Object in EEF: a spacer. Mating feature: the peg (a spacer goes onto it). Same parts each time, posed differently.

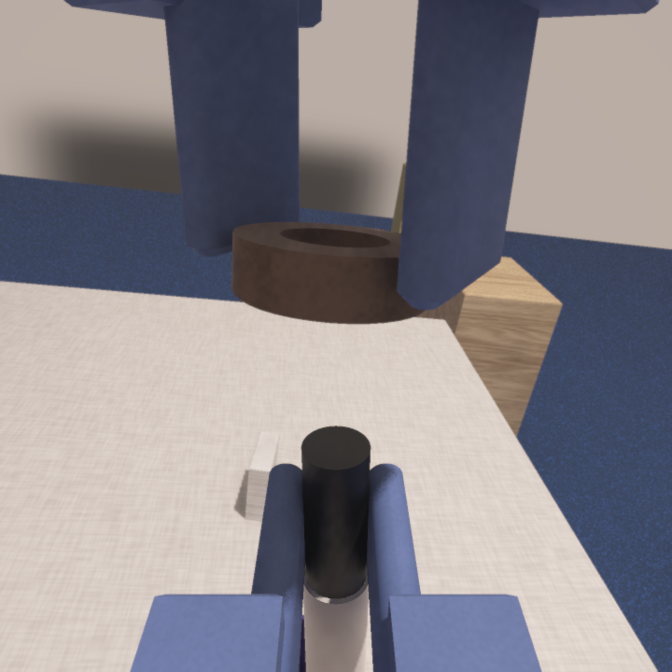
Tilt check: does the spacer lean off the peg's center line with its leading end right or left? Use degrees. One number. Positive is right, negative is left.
-5
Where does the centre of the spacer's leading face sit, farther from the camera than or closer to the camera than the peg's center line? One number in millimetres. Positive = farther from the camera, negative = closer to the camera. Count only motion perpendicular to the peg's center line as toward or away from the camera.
-1.2
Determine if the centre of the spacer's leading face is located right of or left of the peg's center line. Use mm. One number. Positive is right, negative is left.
-0.8
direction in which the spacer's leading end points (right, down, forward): [-0.08, 0.94, 0.32]

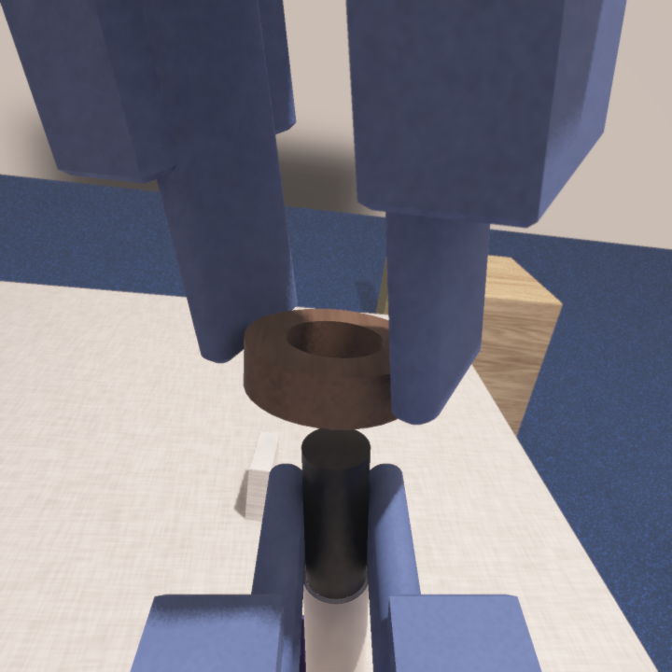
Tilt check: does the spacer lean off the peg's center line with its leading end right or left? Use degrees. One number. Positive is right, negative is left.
-5
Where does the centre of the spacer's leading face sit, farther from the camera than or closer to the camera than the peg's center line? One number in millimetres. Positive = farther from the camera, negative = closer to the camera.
+1.2
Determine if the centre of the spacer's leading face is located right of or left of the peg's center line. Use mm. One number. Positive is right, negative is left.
-0.8
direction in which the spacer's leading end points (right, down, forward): [-0.08, 0.93, 0.36]

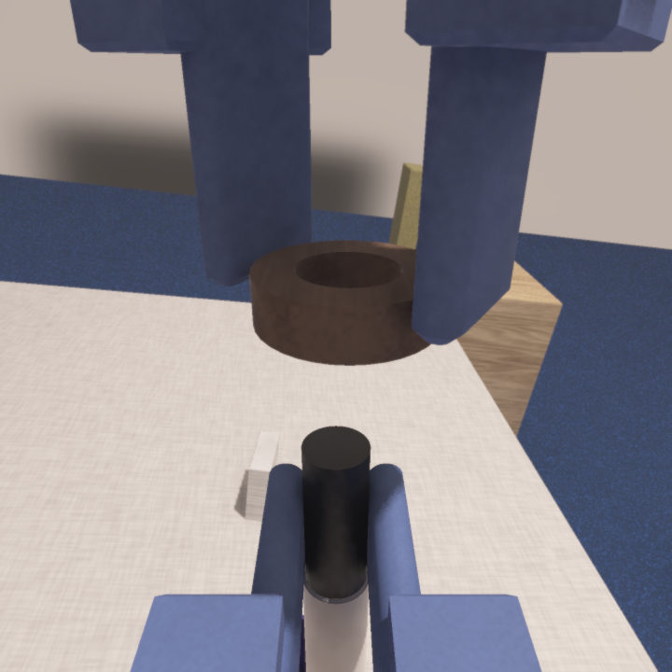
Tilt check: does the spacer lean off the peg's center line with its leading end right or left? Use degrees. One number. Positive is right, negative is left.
0
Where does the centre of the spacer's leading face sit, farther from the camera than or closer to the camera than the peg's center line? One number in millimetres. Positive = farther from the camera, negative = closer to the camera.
0.0
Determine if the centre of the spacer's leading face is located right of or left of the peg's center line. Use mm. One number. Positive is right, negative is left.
+1.7
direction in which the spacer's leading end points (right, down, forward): [0.00, 0.90, 0.45]

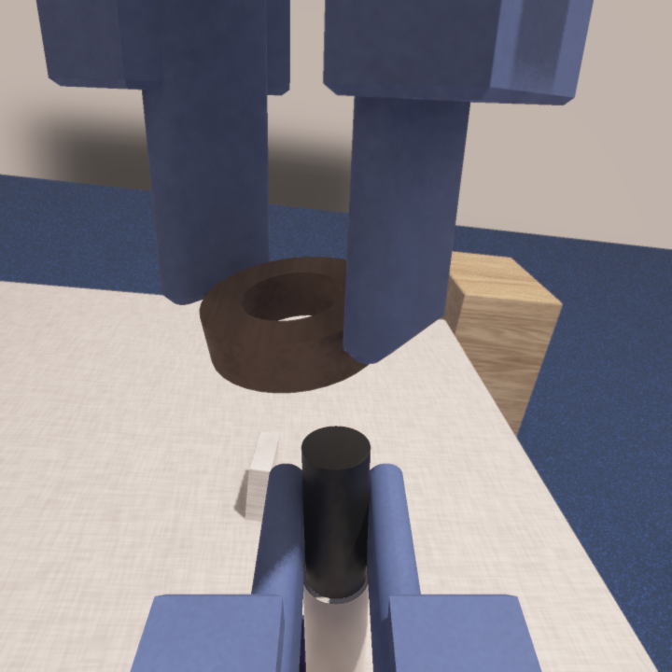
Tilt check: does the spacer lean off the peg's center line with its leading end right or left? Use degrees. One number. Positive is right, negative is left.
+6
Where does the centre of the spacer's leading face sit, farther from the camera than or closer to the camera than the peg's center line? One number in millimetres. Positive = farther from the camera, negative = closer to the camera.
+4.0
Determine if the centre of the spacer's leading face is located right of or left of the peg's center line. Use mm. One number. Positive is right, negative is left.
-5.8
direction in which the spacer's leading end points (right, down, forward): [0.10, 0.84, 0.53]

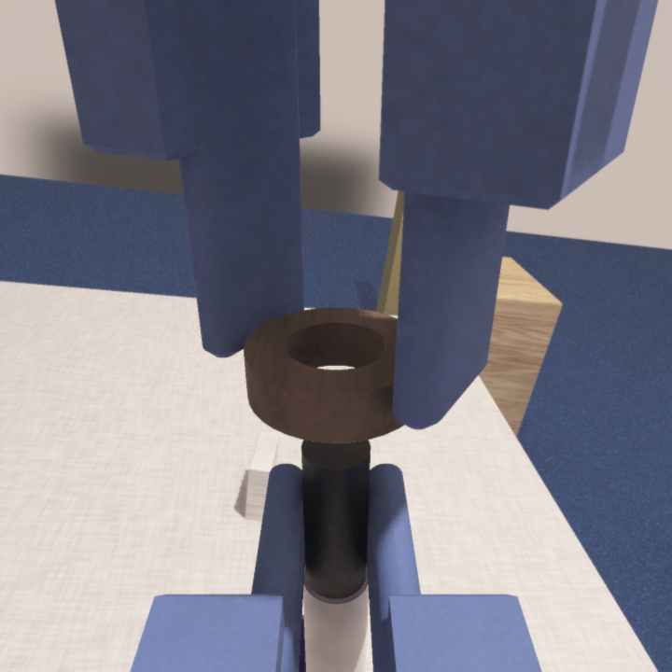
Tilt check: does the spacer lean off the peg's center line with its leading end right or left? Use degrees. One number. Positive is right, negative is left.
0
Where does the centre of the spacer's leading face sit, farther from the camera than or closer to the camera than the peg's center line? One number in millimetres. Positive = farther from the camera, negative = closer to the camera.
0.0
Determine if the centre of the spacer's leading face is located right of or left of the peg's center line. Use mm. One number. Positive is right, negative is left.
0.0
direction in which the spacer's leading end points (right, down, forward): [0.00, 0.89, 0.45]

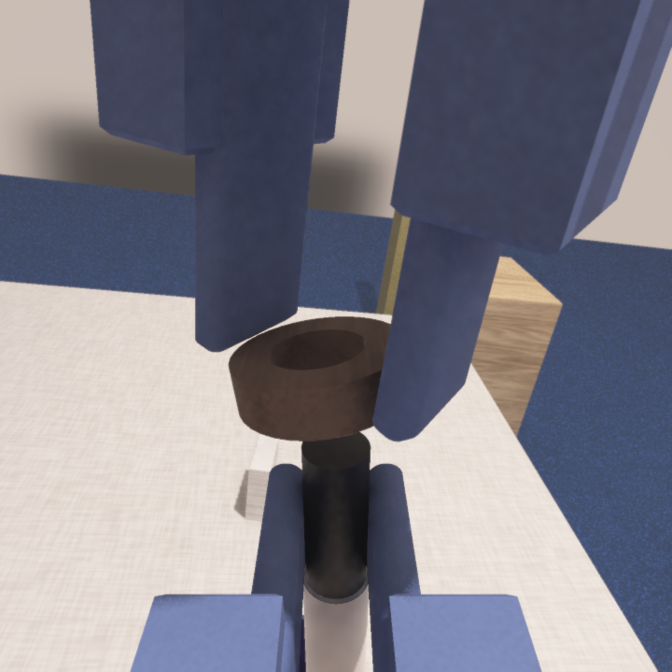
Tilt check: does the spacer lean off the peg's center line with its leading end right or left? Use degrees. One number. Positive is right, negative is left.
+7
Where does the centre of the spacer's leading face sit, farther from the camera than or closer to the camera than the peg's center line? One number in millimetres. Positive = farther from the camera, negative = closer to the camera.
+1.2
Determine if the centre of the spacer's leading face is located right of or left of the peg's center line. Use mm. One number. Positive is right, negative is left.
-1.9
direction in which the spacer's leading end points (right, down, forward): [0.13, 0.92, 0.37]

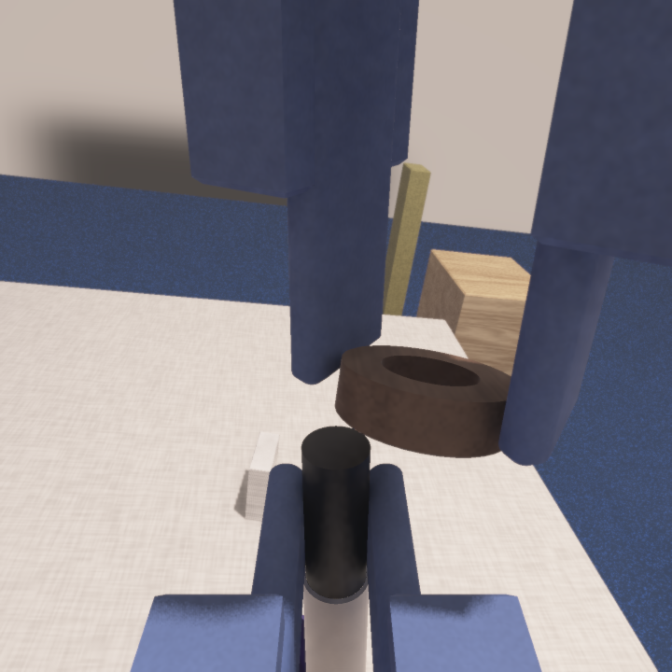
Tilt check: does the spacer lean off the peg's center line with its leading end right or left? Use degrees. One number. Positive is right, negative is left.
-7
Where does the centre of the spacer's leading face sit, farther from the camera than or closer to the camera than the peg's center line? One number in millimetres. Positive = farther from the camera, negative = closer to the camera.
-0.9
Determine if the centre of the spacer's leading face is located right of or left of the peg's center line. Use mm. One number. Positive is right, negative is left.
+13.8
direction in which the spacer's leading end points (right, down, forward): [-0.14, 0.97, 0.22]

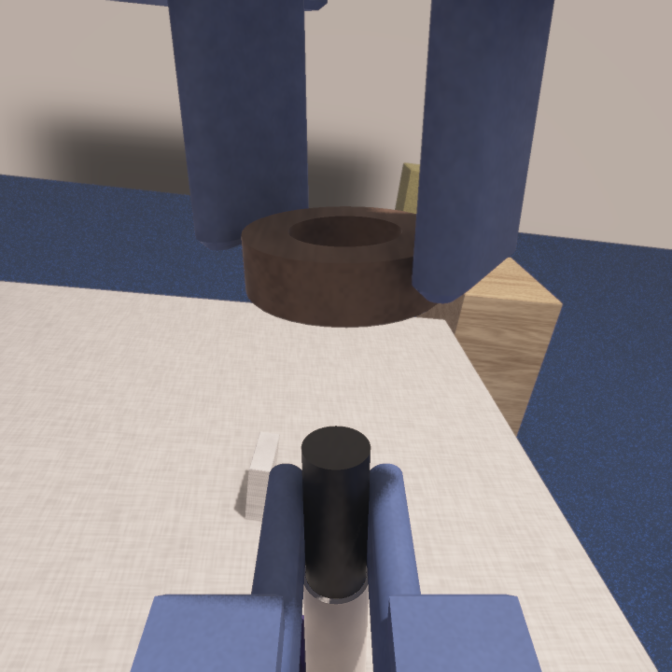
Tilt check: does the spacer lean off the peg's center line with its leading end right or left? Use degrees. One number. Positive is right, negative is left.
0
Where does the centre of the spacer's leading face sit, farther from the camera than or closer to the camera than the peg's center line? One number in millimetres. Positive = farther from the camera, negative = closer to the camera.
-1.1
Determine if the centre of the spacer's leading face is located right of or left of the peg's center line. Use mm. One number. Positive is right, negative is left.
+1.3
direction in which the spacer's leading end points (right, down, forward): [0.01, 0.90, 0.44]
